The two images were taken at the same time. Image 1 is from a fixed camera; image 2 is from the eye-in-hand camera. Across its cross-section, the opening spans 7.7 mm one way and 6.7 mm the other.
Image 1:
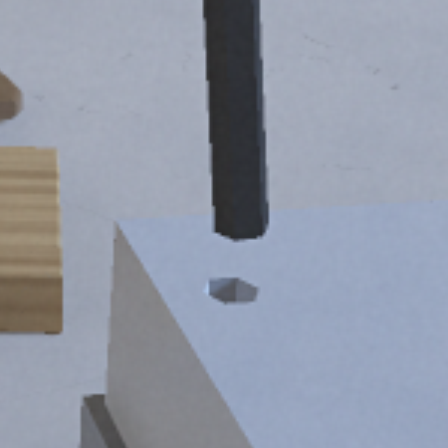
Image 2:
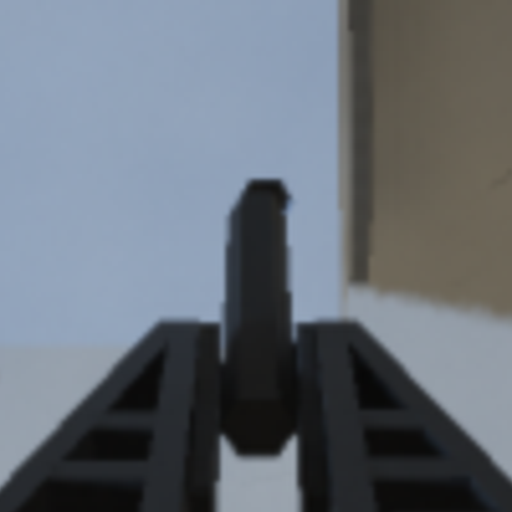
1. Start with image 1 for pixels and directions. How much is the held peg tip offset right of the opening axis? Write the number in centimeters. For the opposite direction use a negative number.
+0.07
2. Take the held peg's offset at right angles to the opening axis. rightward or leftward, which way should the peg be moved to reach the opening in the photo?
leftward
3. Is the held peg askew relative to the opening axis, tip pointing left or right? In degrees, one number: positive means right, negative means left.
+6.0
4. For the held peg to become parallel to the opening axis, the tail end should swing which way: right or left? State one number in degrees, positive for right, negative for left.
+6.0
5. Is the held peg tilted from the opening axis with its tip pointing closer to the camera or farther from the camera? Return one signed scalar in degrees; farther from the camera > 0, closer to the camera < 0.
+1.7
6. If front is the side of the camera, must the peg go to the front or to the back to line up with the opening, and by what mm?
To the back, 1.6 mm.
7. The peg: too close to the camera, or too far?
Too close
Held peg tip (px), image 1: (241, 227)
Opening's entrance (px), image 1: (231, 290)
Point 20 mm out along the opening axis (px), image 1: (241, 148)
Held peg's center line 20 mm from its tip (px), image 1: (235, 84)
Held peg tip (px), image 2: (257, 216)
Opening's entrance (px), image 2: (266, 202)
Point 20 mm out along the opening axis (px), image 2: (249, 260)
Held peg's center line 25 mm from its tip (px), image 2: (257, 300)
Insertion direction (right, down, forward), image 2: [0.11, -0.48, 0.87]
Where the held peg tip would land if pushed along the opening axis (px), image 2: (264, 189)
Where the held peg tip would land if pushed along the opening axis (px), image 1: (236, 296)
